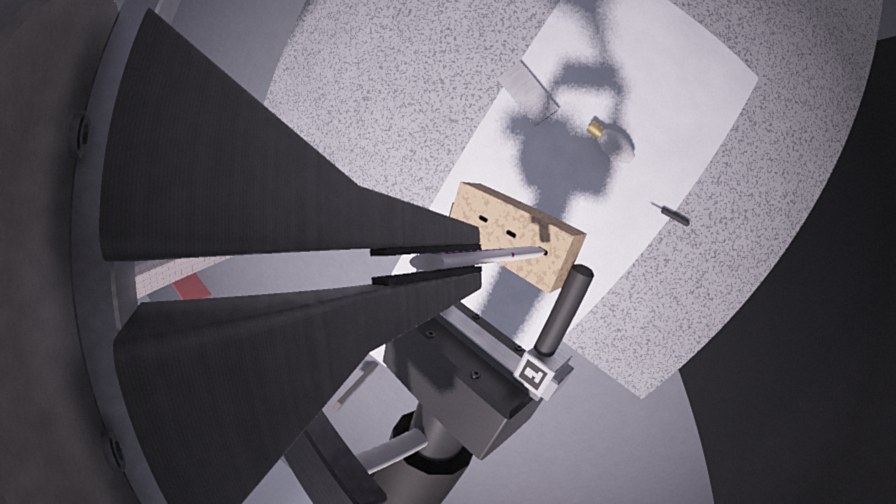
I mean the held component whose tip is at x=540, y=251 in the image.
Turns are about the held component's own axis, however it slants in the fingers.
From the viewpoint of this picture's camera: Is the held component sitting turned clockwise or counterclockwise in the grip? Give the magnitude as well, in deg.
0°
